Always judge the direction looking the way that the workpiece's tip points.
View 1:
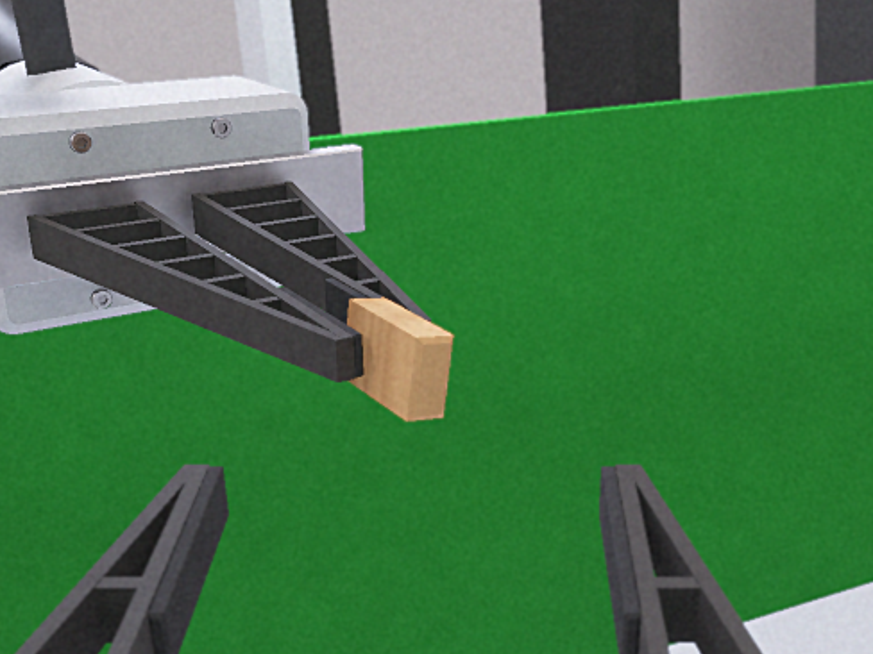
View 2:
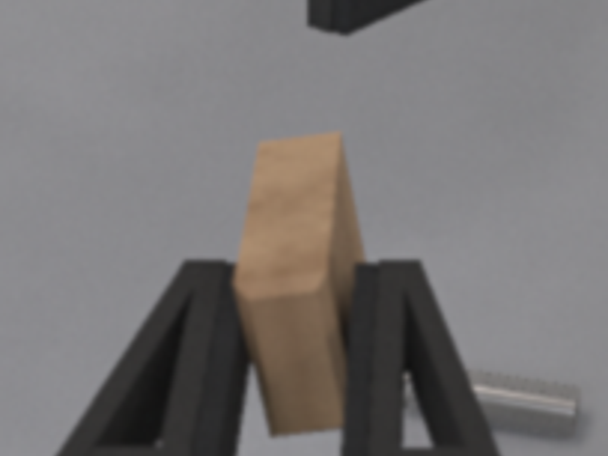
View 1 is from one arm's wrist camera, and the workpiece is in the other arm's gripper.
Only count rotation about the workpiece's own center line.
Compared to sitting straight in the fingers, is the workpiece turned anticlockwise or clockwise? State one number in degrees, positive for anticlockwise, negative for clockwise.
8.6
